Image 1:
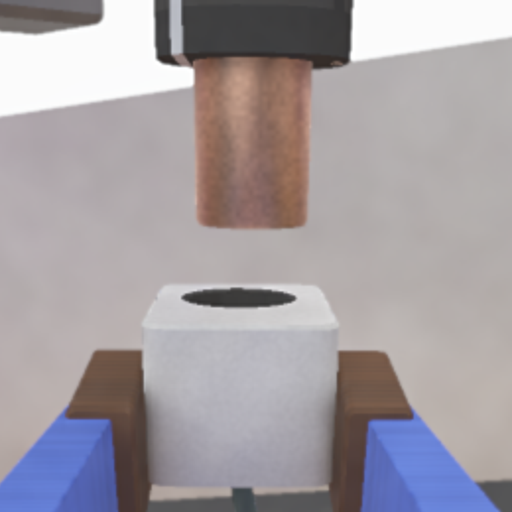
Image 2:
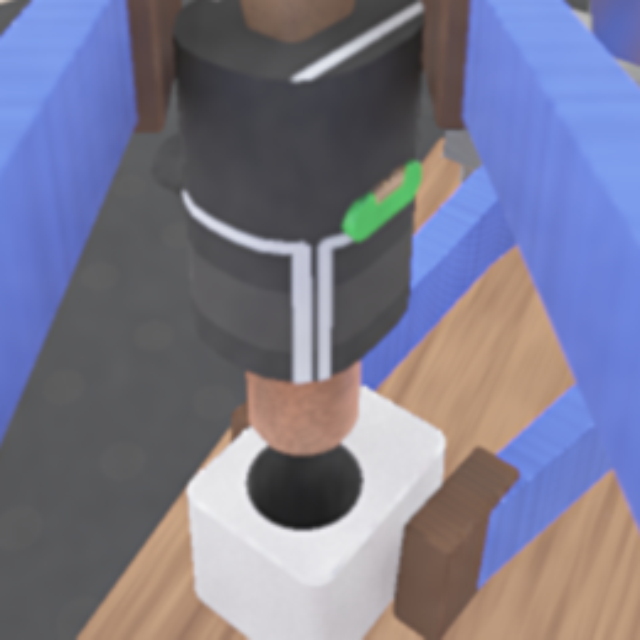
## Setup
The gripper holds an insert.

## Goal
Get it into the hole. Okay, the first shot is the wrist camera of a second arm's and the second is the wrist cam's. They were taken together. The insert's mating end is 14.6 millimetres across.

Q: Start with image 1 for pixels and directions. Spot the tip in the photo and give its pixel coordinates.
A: (251, 224)
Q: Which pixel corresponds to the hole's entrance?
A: (239, 297)
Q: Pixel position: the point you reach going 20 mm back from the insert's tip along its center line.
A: (252, 54)
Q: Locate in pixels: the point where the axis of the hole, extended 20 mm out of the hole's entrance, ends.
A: (239, 140)
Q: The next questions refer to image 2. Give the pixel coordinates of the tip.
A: (304, 412)
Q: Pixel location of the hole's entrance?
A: (304, 480)
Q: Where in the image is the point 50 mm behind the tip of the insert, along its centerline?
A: (301, 81)
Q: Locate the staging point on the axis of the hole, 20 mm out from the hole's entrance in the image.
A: (303, 369)
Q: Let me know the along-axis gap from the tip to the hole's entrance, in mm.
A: 9.9 mm
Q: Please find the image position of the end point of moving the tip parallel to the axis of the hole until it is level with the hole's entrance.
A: (304, 464)
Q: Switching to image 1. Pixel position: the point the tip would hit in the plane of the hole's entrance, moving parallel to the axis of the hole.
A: (251, 300)
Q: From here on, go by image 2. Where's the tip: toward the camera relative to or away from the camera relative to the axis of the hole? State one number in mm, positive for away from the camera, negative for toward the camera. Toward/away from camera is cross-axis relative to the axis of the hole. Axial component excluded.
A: 2.6
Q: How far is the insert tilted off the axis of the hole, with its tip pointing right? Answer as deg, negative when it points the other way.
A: 0
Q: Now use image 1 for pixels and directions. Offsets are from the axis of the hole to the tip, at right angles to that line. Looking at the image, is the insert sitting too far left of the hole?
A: No
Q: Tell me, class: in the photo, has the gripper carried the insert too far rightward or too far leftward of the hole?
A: It has carried it too far rightward.
